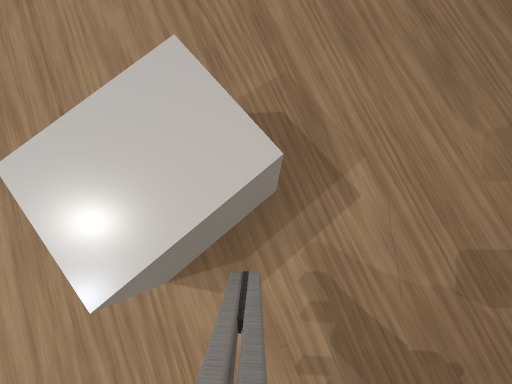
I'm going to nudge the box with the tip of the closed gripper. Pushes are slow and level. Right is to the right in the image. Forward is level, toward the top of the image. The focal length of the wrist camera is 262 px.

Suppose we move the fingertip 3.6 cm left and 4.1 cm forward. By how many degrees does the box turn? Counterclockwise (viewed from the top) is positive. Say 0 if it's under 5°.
0

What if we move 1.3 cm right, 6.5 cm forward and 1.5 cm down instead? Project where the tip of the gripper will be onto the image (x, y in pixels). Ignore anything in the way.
[269, 167]

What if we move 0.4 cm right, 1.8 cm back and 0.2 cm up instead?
[252, 314]
